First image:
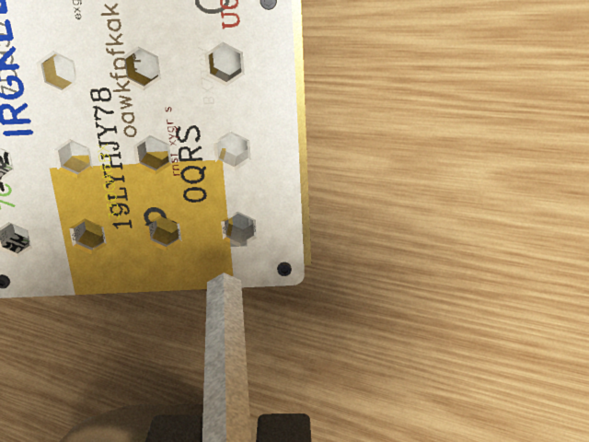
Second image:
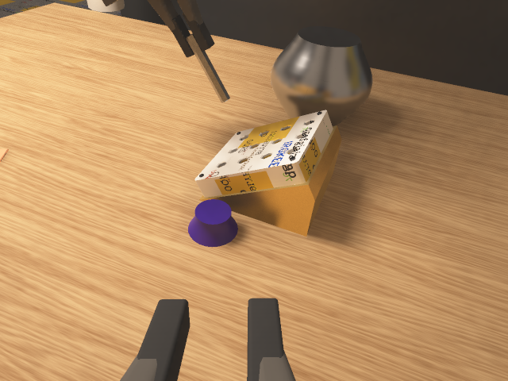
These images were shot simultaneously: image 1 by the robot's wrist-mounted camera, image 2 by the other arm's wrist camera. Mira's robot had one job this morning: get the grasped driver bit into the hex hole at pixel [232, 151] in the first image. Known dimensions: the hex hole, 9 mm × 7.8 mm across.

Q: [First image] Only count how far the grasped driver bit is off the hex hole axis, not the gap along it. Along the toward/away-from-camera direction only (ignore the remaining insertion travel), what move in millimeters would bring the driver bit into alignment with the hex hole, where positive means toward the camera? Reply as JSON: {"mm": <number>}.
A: {"mm": 19.6}

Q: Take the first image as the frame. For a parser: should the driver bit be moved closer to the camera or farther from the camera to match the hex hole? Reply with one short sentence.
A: It should be moved closer to the camera.

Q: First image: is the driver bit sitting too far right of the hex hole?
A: yes

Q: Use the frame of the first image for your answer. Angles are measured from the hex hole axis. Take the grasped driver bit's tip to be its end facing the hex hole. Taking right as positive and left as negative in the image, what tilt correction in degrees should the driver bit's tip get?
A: 5.9°

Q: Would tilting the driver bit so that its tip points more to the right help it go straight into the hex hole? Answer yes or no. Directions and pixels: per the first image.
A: yes

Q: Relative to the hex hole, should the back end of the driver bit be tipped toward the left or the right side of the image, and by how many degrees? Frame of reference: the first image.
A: Toward the left side, 5.9 degrees
